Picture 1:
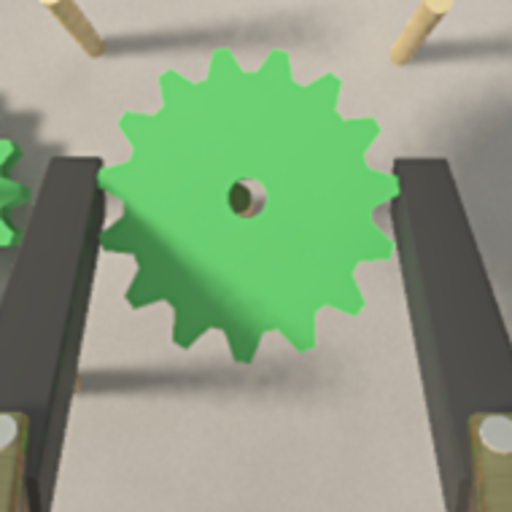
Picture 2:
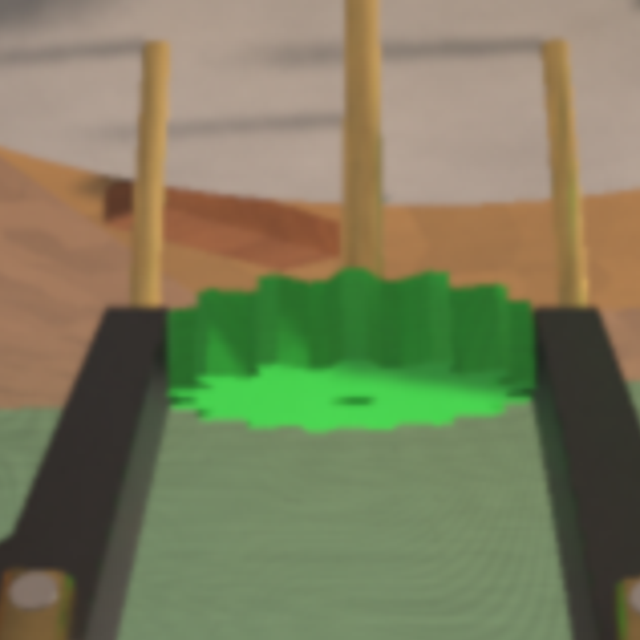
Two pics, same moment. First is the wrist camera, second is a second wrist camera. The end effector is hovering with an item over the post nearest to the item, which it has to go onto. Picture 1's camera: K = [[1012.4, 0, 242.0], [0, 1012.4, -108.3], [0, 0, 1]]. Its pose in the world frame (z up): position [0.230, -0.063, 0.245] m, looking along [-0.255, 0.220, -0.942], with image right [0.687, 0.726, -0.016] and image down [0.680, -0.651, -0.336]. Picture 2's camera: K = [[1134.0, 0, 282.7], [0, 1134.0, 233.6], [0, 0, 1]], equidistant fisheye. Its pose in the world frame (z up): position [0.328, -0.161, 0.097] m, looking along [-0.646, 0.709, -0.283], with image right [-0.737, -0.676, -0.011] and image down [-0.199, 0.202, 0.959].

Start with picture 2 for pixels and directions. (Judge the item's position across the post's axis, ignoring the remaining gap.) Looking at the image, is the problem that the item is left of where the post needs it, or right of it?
It's left of it.

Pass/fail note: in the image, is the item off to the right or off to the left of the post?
Off to the left

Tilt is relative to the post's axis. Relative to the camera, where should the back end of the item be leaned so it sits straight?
Away from the camera

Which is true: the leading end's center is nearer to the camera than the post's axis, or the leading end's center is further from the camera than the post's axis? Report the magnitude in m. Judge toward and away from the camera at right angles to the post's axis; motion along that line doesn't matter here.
0.0001 m nearer
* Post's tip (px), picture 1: (237, 198)
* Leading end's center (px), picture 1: (248, 198)
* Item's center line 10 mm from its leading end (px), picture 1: (247, 197)
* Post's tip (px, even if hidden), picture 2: (365, 297)
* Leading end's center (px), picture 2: (350, 322)
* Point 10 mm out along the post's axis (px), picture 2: (365, 371)
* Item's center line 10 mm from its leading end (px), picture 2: (352, 396)
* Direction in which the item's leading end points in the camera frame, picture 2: [-0.01, -0.94, 0.33]
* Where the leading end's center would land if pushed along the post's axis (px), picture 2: (350, 297)
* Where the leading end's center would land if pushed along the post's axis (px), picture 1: (249, 199)
